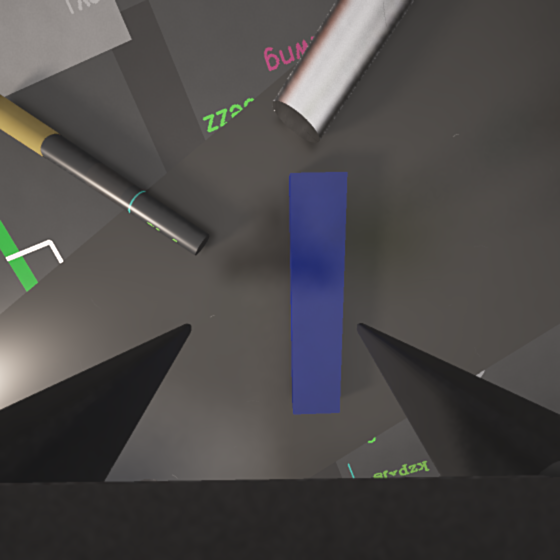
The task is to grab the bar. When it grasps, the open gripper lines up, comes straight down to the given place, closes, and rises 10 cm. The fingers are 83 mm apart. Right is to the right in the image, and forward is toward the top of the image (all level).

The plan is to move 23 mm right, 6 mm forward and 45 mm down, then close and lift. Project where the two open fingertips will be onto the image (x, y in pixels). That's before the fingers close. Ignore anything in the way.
[246, 291] and [371, 291]

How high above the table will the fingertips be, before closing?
8 mm

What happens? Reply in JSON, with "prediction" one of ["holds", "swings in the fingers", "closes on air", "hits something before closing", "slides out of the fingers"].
{"prediction": "holds"}

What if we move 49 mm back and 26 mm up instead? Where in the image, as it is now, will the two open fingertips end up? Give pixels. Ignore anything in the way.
[182, 453] and [366, 451]

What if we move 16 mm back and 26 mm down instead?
[206, 335] and [342, 334]

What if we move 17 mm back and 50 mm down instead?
[215, 322] and [334, 322]
